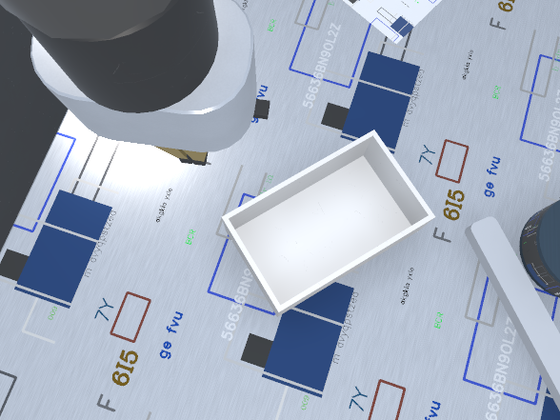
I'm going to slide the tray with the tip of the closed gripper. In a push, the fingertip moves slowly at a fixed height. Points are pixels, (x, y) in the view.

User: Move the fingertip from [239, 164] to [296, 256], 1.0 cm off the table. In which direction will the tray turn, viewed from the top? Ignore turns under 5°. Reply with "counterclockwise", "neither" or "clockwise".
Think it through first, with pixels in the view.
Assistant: In the view, it goes mostly down.
The center of mass is at [324, 225].
The push's line passes left of the center of mass.
Pushing down, left of the center of mass, turns it counterclockwise.
Answer: counterclockwise
